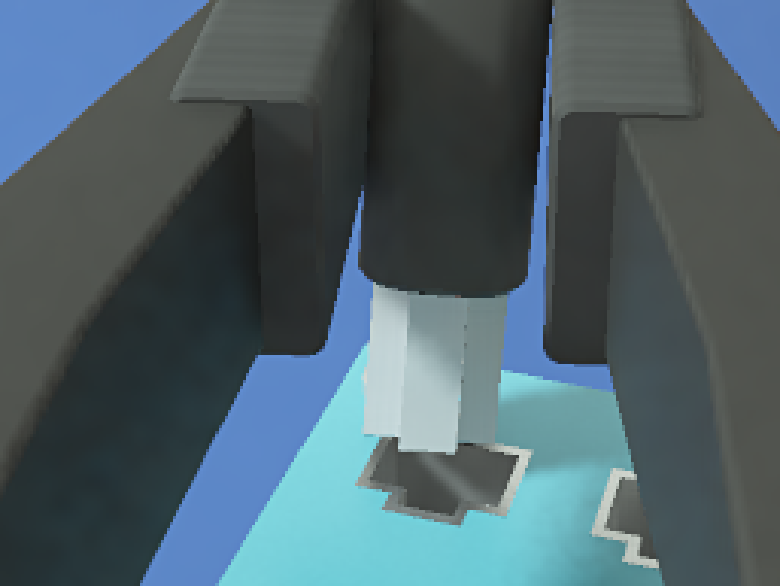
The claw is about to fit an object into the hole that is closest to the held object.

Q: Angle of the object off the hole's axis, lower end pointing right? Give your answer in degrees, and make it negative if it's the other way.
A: -4
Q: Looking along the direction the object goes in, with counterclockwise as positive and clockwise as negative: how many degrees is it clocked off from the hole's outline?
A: 14°
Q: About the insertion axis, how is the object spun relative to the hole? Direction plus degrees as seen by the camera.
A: CCW 14°
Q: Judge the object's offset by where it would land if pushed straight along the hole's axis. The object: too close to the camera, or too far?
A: Too far
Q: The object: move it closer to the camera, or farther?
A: Closer
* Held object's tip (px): [431, 423]
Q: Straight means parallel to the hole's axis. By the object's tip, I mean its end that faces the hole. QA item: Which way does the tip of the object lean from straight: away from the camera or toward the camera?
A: The tip leans 11° toward the camera.
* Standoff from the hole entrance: 2 mm
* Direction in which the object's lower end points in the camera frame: [-0.09, 0.97, 0.21]
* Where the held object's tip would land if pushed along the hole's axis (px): [431, 444]
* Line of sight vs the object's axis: 62°
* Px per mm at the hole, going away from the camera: 7.6
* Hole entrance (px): [445, 468]
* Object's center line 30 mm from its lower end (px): [457, 104]
